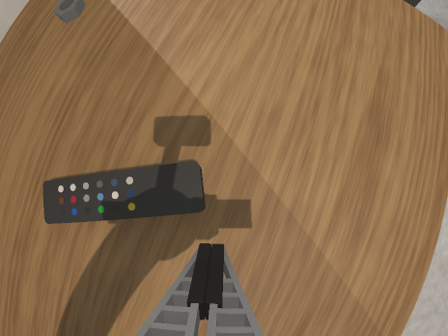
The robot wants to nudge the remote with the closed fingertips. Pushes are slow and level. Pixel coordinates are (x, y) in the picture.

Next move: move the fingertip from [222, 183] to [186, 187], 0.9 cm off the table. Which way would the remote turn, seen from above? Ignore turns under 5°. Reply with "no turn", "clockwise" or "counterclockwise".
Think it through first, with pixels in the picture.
In the picture, it goes mostly left.
The center of mass is at [115, 196].
The push's line passes through the center of mass.
Pushing left, through the center of mass, slides it with almost no turn.
Answer: no turn
